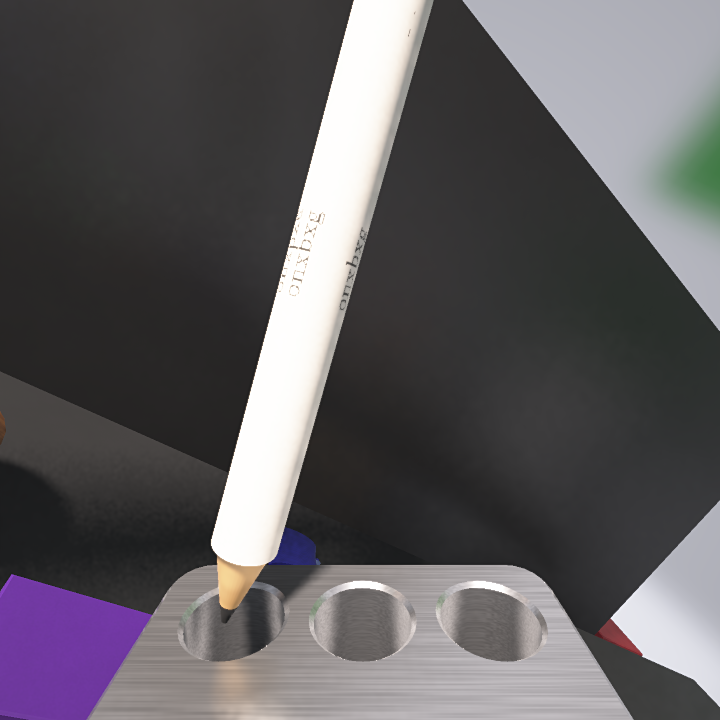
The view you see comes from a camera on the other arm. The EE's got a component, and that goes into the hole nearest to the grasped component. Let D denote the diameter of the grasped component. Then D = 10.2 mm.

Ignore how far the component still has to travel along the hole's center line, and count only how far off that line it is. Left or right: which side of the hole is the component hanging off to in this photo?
left

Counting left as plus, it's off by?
1.7 mm

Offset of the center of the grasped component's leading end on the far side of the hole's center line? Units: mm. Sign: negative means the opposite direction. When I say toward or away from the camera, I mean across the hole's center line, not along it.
-0.8

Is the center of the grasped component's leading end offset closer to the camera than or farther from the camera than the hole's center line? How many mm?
0.8 mm closer

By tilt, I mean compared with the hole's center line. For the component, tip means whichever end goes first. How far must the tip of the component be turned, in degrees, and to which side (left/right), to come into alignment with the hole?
16 degrees, right

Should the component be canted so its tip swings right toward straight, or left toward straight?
Right
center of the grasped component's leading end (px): (224, 620)
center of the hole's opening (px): (235, 616)
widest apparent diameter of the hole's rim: 105 px
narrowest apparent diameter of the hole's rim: 68 px
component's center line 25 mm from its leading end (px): (264, 474)
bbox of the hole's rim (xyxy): [182, 584, 284, 656]
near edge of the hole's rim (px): (238, 654)
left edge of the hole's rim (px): (183, 628)
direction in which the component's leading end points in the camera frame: [-0.28, 0.95, 0.11]
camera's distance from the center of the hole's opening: 8.4 cm

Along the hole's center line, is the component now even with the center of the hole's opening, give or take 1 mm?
yes
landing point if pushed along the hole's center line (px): (224, 622)
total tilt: 16 deg
